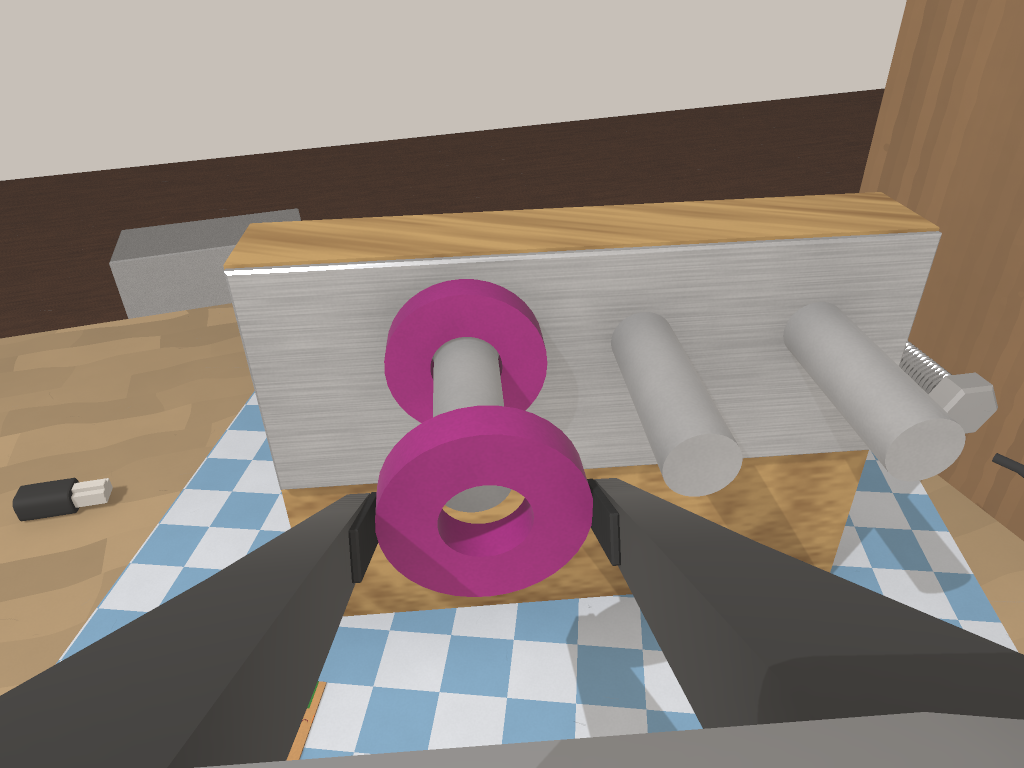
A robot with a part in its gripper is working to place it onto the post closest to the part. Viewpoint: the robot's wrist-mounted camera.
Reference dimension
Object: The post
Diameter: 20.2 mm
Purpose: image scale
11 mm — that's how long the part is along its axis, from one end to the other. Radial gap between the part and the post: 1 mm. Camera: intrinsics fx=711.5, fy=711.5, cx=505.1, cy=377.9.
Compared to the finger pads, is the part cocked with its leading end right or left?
left
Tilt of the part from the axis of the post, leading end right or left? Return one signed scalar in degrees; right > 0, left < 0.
-2
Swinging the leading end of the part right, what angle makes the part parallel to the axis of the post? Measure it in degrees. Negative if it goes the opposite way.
2
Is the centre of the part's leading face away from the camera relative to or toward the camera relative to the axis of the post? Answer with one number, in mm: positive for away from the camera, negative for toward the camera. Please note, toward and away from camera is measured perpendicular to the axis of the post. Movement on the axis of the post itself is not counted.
0
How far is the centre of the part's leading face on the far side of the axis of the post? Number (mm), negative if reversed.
0
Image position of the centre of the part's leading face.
(481, 489)
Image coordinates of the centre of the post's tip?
(472, 481)
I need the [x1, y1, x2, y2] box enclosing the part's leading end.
[377, 404, 583, 563]
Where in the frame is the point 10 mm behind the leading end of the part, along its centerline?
(485, 518)
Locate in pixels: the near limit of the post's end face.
(470, 449)
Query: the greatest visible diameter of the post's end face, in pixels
82 px
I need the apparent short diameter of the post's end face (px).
62 px
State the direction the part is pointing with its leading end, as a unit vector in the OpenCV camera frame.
[-0.11, -0.53, 0.84]
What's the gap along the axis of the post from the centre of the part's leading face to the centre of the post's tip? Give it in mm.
3 mm
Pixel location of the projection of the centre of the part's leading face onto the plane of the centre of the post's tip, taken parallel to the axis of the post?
(481, 482)
